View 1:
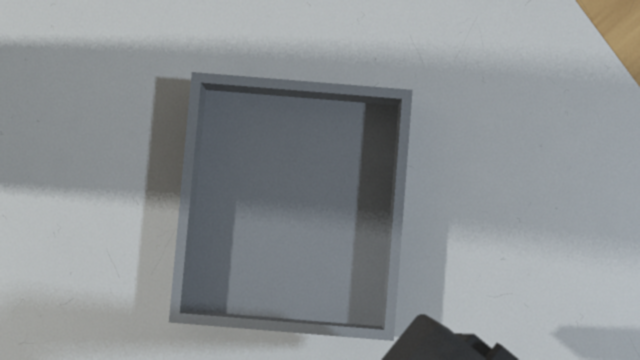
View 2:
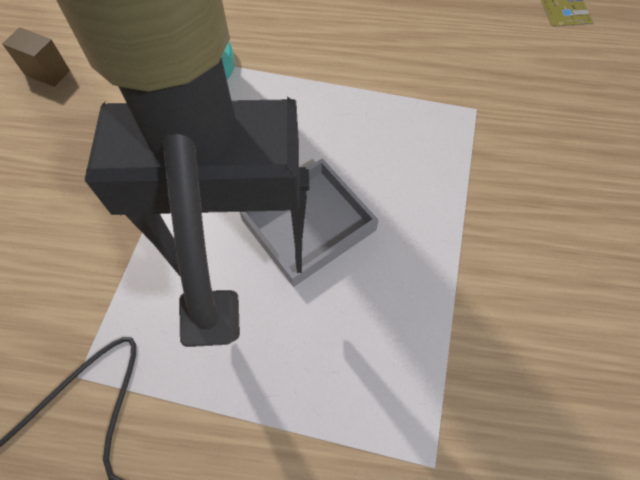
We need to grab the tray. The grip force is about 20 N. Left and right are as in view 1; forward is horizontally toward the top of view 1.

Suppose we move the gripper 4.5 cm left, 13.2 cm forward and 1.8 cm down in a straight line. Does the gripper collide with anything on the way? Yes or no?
No
